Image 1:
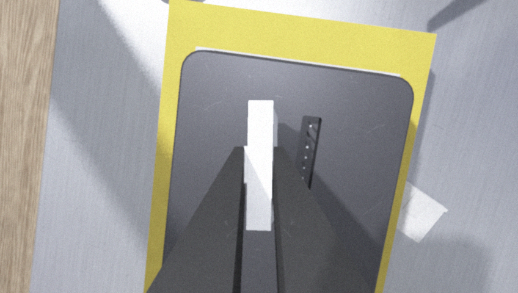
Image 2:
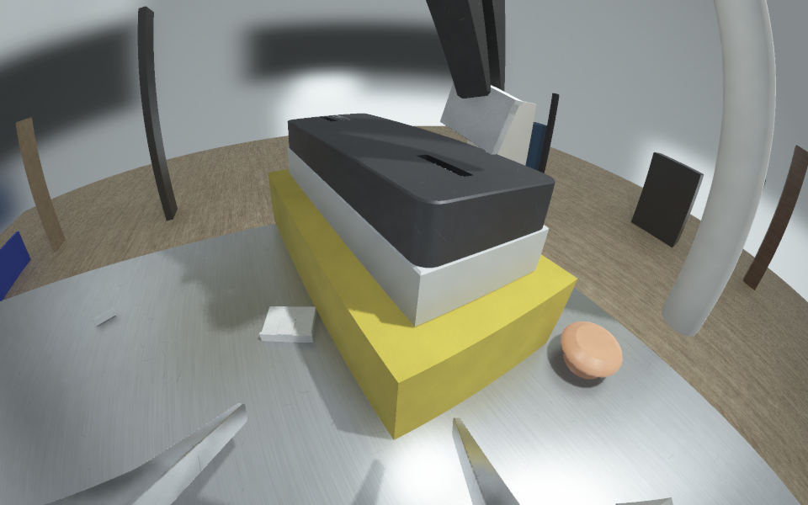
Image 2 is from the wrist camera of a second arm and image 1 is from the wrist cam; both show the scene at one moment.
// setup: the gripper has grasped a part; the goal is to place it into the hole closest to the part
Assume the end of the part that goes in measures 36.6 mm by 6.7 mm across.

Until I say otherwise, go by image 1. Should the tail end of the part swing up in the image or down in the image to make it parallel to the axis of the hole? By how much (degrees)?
15° down
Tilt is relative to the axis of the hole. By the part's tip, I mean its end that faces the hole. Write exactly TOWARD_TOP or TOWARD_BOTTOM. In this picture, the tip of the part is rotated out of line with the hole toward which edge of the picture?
TOWARD_BOTTOM
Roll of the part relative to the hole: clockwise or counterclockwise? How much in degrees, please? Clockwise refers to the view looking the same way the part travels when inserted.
8° counterclockwise
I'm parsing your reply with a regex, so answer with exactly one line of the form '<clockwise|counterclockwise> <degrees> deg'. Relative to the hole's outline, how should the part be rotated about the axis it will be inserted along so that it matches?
clockwise 8 deg
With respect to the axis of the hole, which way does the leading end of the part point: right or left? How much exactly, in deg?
3° right
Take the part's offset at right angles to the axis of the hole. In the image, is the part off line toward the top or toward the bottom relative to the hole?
Toward the top
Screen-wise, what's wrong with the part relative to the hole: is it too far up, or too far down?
It's too far up on the screen.
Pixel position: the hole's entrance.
[305, 163]
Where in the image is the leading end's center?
[267, 166]
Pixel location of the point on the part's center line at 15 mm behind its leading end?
[263, 165]
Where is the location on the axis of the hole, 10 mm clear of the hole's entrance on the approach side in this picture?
[306, 170]
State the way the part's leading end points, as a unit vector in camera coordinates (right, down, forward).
[0.10, 0.06, 0.99]
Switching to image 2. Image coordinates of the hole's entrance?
[442, 164]
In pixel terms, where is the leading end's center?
[467, 136]
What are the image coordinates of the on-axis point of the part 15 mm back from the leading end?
[477, 110]
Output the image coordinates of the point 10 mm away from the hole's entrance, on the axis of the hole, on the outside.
[444, 144]
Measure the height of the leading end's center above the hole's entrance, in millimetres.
14
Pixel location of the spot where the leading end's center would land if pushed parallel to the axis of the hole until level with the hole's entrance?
[464, 162]
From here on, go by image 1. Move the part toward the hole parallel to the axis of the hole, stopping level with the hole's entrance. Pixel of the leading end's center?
[268, 157]
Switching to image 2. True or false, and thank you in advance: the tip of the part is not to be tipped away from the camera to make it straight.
True
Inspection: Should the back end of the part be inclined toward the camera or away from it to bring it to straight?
The back end should be inclined 8° away from the camera.
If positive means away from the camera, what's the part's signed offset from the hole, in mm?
+9 mm
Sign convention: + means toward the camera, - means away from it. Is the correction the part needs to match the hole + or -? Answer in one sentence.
The correction is +.
